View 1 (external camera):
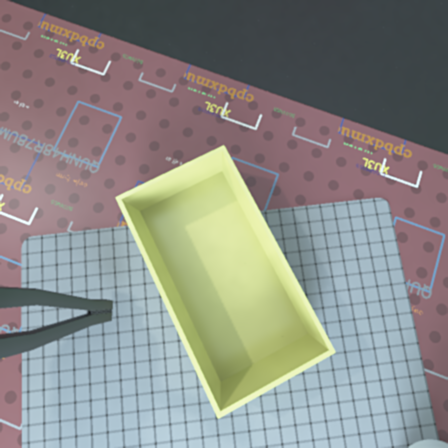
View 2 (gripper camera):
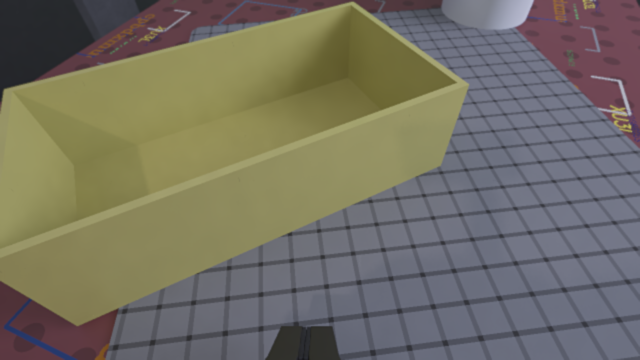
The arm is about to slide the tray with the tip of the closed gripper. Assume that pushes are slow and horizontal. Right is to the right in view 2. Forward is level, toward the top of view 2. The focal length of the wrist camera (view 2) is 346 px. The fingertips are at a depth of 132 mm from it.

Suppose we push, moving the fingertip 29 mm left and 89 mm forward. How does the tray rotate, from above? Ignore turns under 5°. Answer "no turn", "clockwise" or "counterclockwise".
no turn

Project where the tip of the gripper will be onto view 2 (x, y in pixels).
(258, 171)

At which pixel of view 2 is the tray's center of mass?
(245, 141)

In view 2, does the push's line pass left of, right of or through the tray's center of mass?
Through it

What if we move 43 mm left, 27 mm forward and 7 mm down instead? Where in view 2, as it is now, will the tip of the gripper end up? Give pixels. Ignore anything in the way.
(215, 282)

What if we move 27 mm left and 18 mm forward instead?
(243, 296)
